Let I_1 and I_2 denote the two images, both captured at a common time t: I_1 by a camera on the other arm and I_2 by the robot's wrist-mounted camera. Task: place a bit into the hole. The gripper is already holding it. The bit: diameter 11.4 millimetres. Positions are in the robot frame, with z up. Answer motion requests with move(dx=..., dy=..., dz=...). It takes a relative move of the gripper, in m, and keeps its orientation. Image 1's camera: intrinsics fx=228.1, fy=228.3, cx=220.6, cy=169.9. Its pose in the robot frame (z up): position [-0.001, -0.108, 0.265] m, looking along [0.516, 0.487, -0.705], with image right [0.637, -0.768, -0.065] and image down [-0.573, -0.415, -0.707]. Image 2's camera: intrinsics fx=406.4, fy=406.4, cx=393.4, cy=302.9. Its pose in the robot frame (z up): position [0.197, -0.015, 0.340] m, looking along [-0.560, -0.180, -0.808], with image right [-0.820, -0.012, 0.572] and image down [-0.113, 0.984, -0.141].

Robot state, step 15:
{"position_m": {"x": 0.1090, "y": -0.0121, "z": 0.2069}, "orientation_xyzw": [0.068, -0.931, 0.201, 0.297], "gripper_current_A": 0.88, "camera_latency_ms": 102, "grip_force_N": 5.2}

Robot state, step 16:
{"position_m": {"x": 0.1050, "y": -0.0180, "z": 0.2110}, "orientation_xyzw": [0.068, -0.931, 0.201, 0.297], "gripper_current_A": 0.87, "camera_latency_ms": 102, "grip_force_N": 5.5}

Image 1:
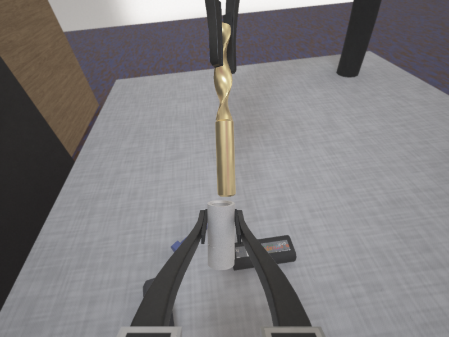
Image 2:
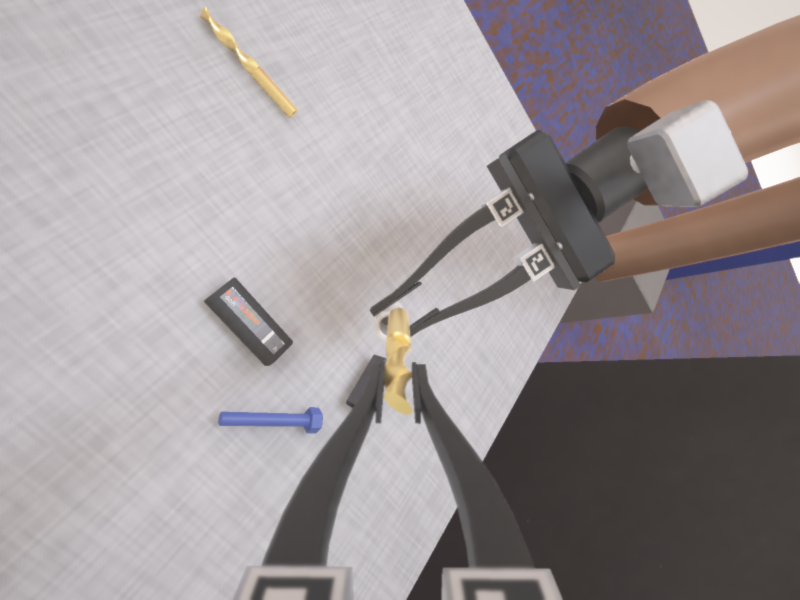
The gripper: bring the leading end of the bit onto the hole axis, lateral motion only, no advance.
move(dx=0.0024, dy=0.0070, dz=-0.0050)
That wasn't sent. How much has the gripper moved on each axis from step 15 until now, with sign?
{"x": -0.0040, "y": -0.0059, "z": 0.0041}
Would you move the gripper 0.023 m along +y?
move(dx=0.0000, dy=0.0230, dz=0.0000)
